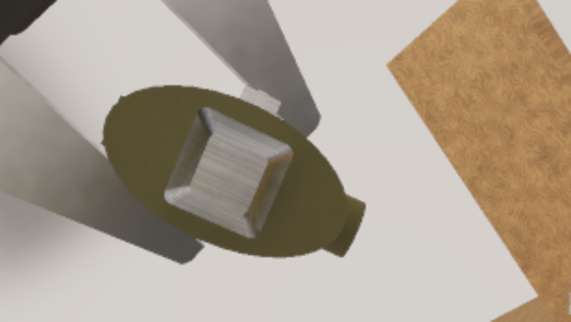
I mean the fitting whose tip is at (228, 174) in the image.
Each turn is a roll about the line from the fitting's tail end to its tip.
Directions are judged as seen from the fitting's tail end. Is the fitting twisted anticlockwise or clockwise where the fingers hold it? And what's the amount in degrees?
Clockwise, 20°
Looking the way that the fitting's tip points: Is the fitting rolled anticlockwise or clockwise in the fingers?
Clockwise
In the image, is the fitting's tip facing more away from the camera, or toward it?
Toward
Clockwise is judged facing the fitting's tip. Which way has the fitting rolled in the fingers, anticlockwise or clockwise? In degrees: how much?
Anticlockwise, 20°
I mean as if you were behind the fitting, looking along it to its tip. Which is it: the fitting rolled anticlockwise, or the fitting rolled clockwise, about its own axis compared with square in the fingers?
Clockwise
